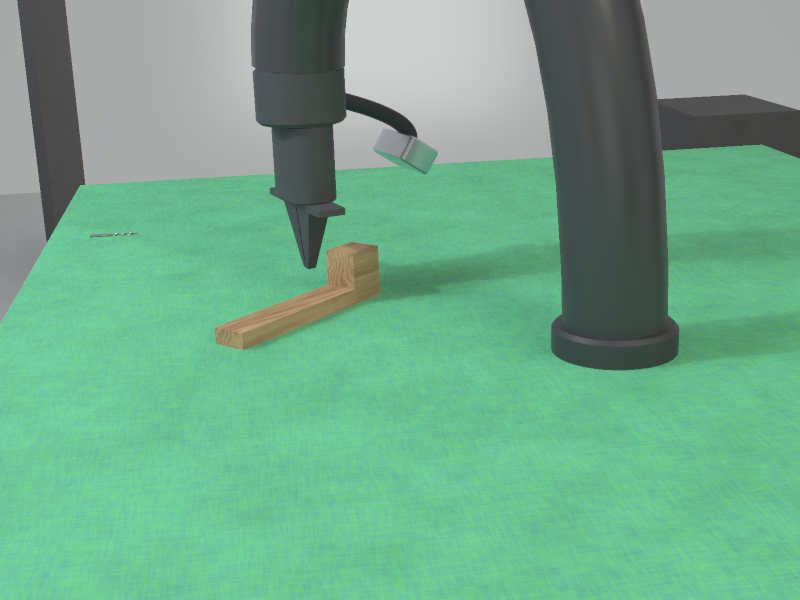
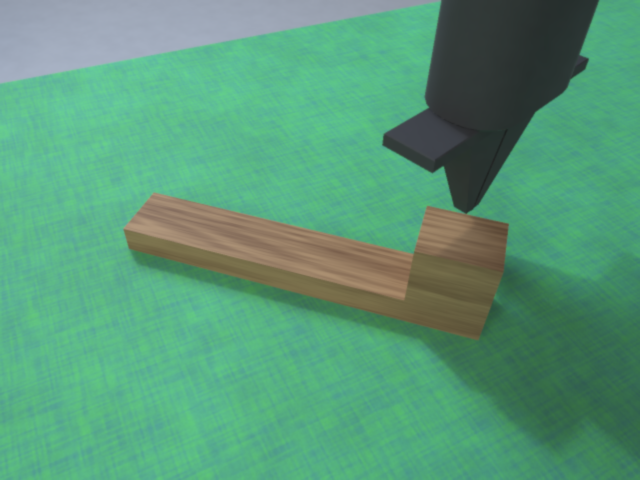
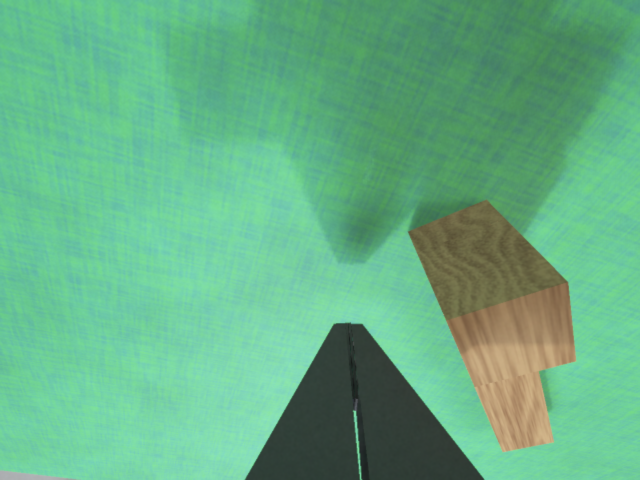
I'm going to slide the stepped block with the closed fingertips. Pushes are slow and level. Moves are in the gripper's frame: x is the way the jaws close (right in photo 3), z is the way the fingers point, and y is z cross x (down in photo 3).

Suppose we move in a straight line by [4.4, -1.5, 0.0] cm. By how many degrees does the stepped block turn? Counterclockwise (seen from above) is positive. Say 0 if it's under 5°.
-17
